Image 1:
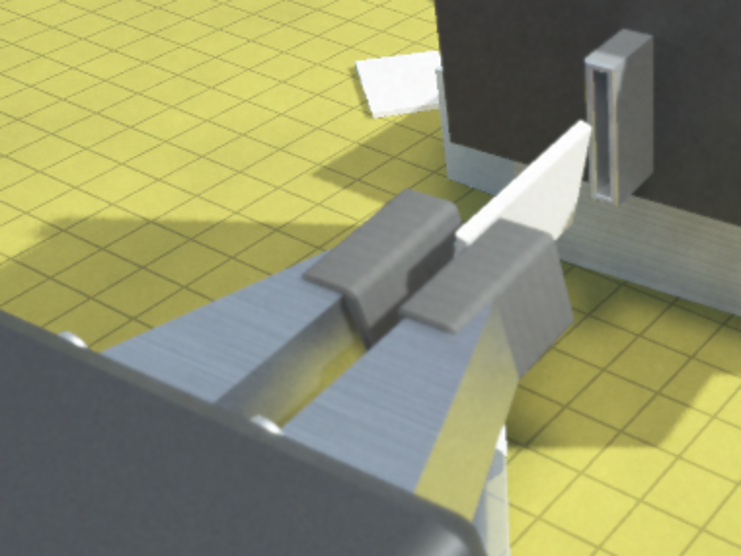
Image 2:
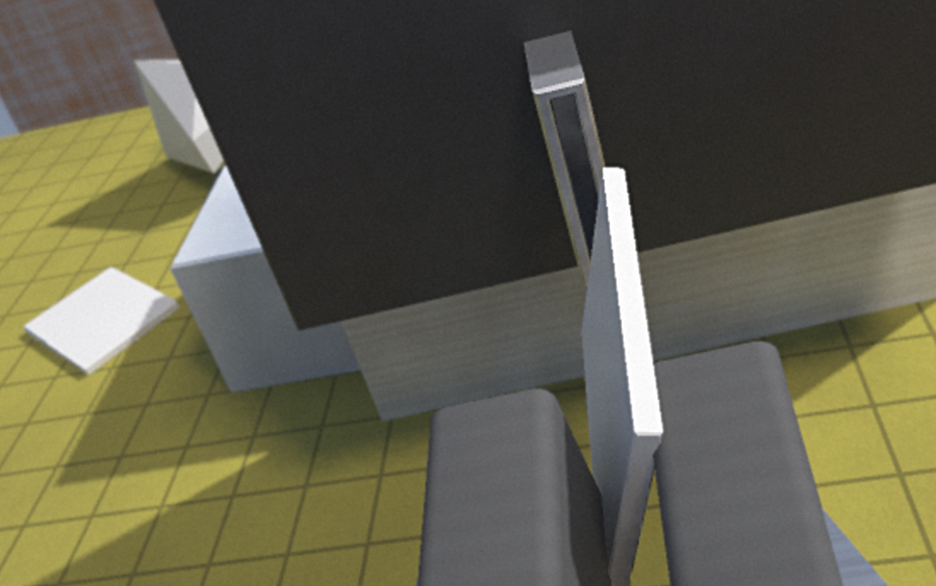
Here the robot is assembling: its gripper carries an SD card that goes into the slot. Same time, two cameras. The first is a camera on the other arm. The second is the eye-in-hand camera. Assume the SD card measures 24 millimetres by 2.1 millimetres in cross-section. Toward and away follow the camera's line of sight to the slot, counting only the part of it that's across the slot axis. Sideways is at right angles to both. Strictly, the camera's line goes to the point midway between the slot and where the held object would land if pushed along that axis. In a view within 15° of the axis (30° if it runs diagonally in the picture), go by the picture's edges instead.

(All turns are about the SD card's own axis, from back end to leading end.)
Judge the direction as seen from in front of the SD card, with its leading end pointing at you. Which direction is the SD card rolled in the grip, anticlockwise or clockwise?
anticlockwise

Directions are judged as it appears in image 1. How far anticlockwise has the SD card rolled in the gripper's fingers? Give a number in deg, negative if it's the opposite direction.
-21

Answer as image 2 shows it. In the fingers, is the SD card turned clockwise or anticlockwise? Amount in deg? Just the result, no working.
clockwise, 21 degrees

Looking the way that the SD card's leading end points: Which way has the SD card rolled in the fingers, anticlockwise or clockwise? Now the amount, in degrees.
clockwise, 21 degrees

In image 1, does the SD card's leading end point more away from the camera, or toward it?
away
